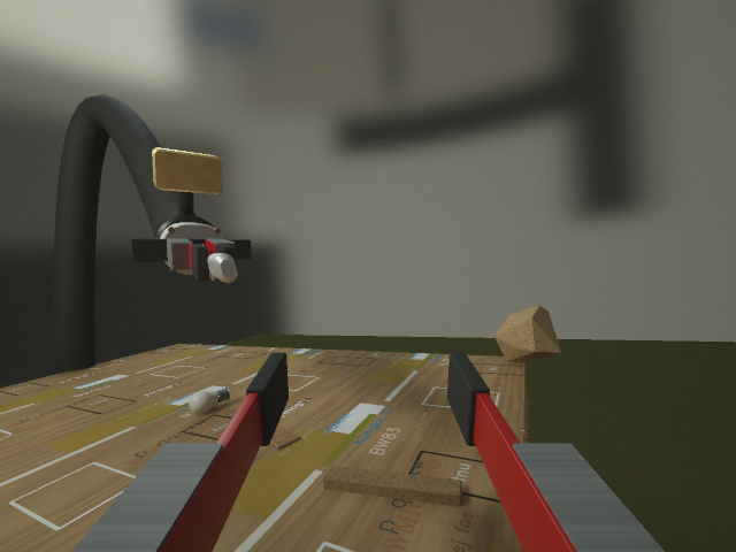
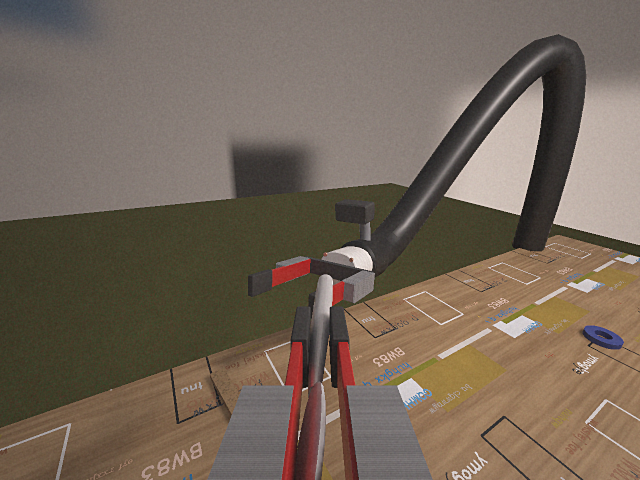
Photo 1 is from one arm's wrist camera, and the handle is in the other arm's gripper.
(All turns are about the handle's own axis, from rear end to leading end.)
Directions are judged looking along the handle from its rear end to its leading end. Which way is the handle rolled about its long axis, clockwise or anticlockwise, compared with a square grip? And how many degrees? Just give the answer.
13° clockwise
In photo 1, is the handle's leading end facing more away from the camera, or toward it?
Toward
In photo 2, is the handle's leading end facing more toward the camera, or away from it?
Away
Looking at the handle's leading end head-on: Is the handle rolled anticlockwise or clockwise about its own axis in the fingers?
Anticlockwise
